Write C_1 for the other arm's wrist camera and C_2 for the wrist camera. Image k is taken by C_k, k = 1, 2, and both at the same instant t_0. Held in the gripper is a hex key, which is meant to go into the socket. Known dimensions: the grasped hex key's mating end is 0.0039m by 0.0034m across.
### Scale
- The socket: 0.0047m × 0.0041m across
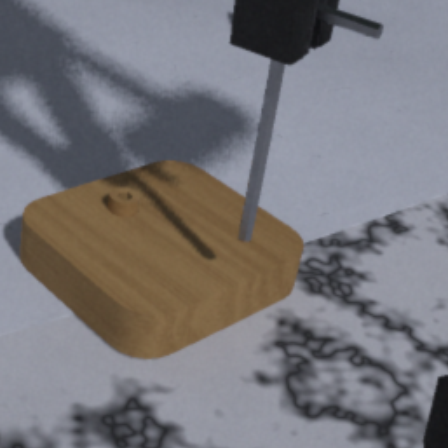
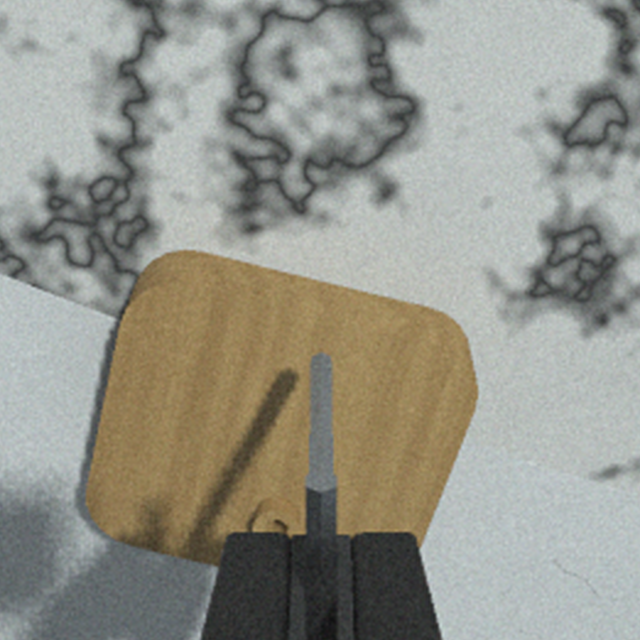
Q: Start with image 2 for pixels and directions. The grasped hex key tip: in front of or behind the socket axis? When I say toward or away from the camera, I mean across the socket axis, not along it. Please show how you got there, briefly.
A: Image 2: tip at (321,361), socket at (276,529)
Image 1: tip at (244,238), socket at (124,195)
Let g be the gap along the axis, d the offset away from image 2's camera, and s the offset to the right in image 2
s ≈ 6.1 mm
In image 2 it looks -28.4 mm out along the axis: 0.62 g + 0.78 d - 0.02 s = -28.4
In image 1 it looks 32.3 mm across the axis (right is positive): -0.81 d - 0.58 s = 32.3
Solving: g = 10.1 mm, d = -44.2 mm
Answer: In front

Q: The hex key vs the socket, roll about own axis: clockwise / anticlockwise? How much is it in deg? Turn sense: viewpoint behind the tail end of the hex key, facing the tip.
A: Hard to tell from this view: probably between 5 deg anticlockwise and 40 deg anticlockwise. A closer look or another angle would help.

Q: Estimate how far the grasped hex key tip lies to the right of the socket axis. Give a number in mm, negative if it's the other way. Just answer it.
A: 6.1
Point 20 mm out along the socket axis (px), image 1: (132,135)
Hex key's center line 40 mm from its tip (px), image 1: (270,101)
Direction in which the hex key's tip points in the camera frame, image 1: [-0.11, 0.90, 0.43]
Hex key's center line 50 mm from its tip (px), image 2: (321,553)
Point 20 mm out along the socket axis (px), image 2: (270,597)
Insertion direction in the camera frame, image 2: [0.02, -0.31, 0.95]
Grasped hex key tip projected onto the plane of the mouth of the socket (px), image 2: (322,333)
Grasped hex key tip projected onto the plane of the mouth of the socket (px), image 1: (237,269)
